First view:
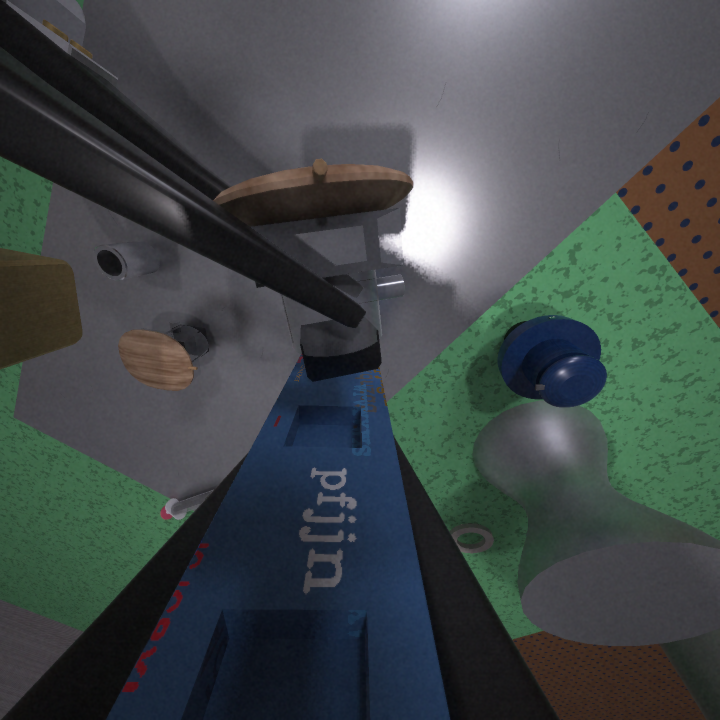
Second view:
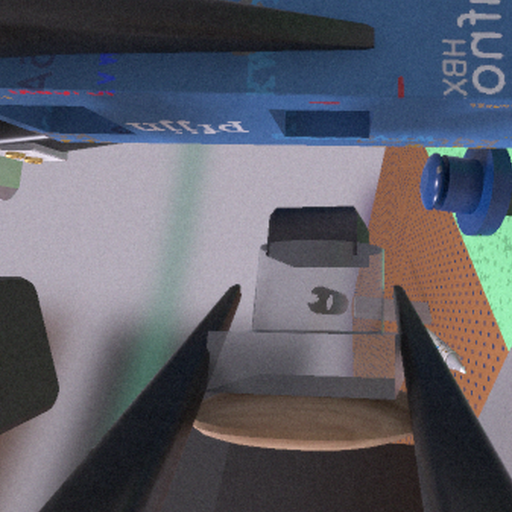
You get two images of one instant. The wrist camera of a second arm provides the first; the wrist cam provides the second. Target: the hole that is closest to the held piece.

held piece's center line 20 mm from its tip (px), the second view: (319, 296)
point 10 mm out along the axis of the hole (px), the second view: (323, 163)
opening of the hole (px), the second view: (324, 125)
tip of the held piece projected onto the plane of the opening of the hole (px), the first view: (340, 424)

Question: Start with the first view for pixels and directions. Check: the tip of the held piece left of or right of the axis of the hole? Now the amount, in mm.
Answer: 4.9 mm right

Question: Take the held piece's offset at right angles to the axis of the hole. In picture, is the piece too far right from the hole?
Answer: Yes
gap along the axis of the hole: 22.9 mm

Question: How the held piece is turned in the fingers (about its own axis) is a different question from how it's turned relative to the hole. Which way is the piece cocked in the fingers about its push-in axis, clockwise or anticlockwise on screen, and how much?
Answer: anticlockwise, 10°

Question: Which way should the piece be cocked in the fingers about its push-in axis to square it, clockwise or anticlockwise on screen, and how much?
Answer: clockwise, 10°
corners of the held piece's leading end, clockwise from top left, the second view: (276, 207), (353, 205), (365, 223), (299, 224)
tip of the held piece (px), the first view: (341, 363)
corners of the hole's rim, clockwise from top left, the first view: (298, 405), (360, 406), (362, 448), (283, 446)

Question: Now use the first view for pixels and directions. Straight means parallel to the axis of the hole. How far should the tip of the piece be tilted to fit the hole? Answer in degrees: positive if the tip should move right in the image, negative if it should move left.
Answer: -10°

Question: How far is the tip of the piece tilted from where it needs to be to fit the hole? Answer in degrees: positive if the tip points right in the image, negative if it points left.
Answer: +10°
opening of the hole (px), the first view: (326, 424)
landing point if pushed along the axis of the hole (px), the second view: (325, 130)

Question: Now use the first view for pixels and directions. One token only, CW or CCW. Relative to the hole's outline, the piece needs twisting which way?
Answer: CW

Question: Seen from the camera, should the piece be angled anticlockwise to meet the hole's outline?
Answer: No
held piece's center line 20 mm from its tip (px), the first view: (330, 300)
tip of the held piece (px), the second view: (323, 216)
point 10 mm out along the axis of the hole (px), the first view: (326, 398)
